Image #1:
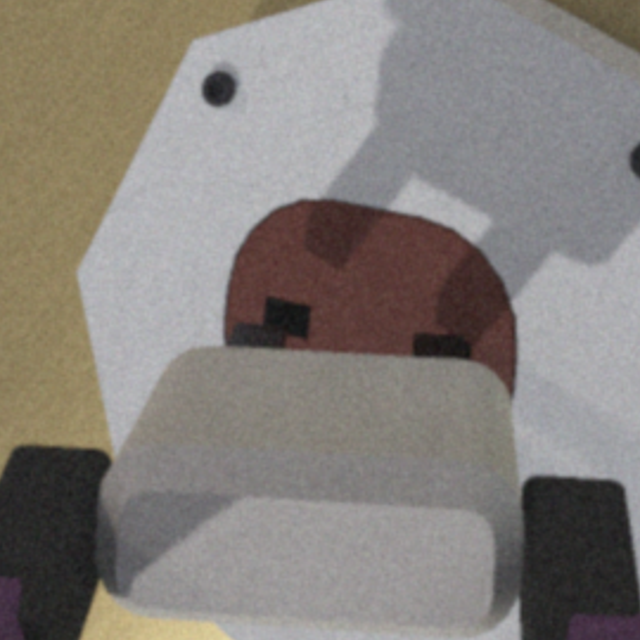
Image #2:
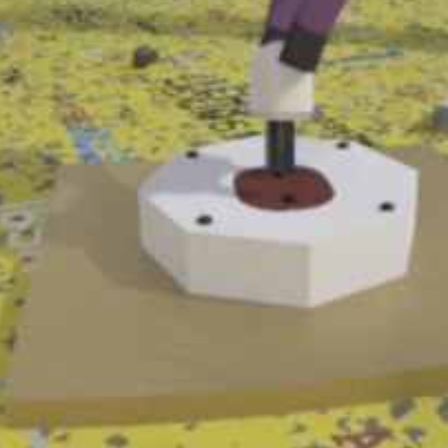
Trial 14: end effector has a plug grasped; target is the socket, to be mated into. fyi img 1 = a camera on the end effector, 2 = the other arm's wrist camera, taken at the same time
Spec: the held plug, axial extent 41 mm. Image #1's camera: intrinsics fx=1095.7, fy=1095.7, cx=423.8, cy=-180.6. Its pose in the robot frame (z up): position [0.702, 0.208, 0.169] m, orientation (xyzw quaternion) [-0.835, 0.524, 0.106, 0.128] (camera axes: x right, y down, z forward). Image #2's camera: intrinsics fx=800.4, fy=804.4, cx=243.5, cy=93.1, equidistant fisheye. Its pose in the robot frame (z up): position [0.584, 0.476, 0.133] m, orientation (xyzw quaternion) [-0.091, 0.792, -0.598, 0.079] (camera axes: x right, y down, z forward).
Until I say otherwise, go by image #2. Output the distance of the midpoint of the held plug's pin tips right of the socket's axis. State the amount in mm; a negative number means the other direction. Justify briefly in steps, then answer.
Leading end at (279, 170), socket at (282, 186)
Gap along the axis ≈ 5.7 mm
Pushed straight in, it lands at (279, 186)
Its miss has a component of 3.2 px left
Scale that way ≈ 2.99 px/mm
Offset = 3.2 / 2.99 = 1.1 mm
Final answer: -1.1
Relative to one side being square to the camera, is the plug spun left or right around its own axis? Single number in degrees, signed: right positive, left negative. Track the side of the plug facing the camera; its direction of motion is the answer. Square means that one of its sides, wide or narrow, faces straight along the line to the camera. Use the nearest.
+12
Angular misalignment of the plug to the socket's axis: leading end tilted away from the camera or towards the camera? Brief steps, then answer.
If it were straight, the plug would be seen about 69° from end-on
It's seen about 86° from end-on
Its back end leans 86 - 69 = 17° away from the camera, so its leading end points towards the camera
Final answer: Towards
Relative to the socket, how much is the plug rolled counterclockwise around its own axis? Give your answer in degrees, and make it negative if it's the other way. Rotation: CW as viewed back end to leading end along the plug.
+3
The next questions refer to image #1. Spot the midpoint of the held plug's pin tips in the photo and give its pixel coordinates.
(349, 343)
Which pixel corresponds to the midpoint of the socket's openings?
(364, 336)
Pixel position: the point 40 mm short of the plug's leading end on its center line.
(306, 550)
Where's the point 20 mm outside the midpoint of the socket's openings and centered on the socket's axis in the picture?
(298, 397)
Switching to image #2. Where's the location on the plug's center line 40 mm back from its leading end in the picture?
(279, 49)
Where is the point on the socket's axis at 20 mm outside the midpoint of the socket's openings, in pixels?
(282, 129)
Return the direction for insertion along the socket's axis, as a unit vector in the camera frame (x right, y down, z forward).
[0.02, 0.96, 0.27]
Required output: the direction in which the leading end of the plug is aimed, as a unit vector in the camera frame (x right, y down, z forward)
[0.00, 1.00, -0.03]
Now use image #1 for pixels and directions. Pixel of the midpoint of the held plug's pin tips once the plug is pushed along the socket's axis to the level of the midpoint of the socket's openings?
(366, 328)
